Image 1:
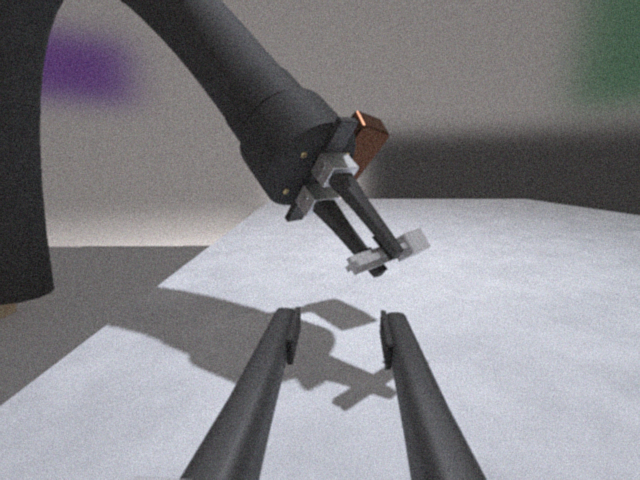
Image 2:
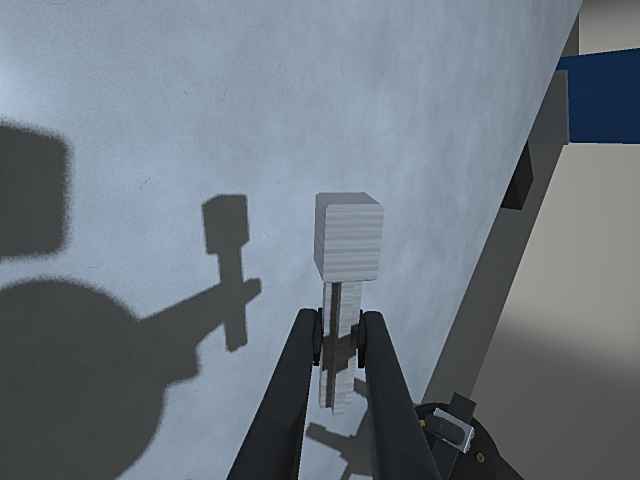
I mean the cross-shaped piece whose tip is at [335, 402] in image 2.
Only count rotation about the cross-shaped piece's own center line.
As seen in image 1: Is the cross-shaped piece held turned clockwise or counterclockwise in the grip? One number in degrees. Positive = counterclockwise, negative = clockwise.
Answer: -14.6

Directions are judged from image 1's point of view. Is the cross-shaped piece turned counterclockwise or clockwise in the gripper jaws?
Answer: clockwise

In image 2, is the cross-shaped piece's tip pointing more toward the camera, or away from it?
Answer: away
